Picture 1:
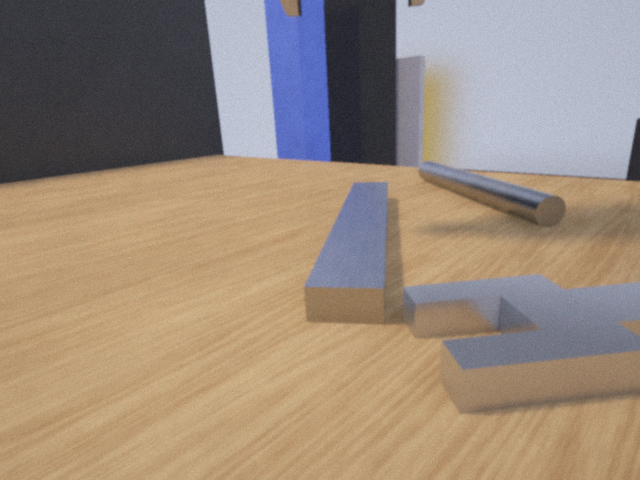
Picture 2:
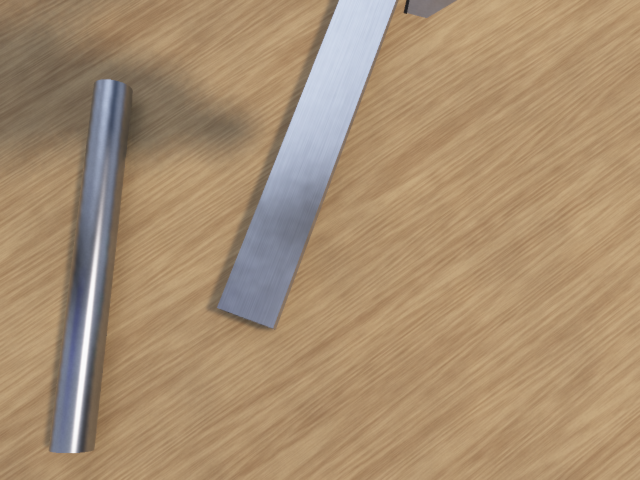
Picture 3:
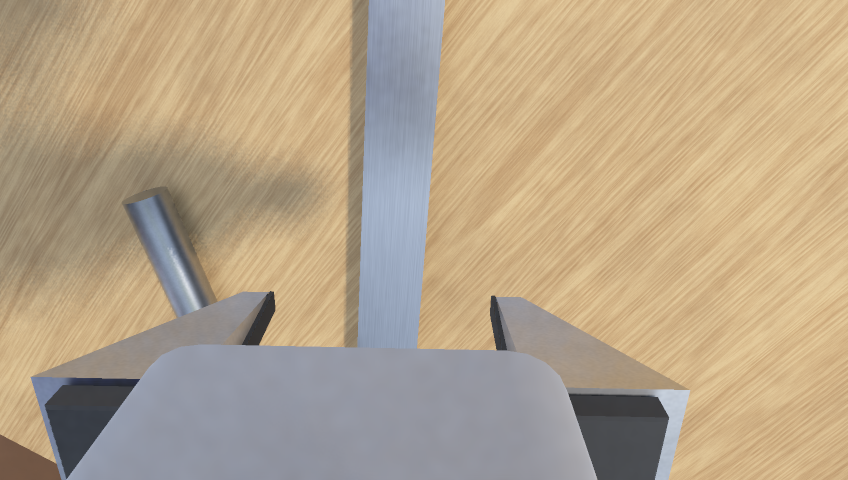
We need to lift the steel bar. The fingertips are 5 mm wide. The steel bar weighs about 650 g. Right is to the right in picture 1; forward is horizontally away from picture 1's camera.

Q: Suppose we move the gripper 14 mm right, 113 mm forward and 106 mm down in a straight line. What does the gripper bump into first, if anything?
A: Nothing
